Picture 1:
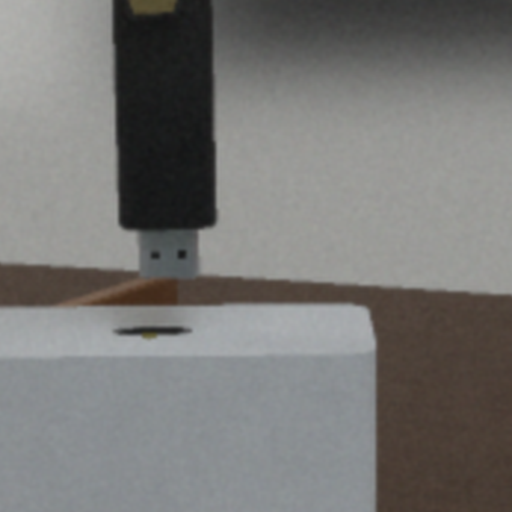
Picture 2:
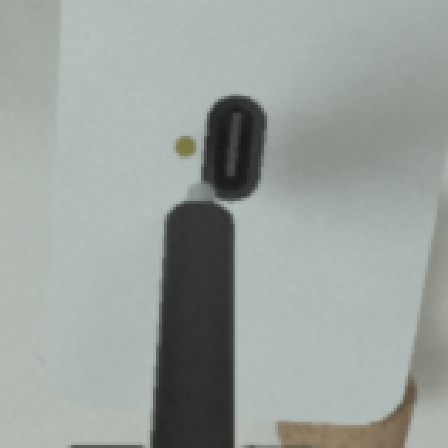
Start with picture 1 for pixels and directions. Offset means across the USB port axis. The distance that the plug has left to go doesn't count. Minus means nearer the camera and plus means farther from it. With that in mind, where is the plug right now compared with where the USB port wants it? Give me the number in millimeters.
-3.0 mm
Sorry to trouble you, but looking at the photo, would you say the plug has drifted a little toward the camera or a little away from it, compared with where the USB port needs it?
toward
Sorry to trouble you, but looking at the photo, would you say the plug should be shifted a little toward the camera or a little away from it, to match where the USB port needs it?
away
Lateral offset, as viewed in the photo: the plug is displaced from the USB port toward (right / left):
Right
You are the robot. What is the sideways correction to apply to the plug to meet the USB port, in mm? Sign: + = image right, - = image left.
-2.5 mm
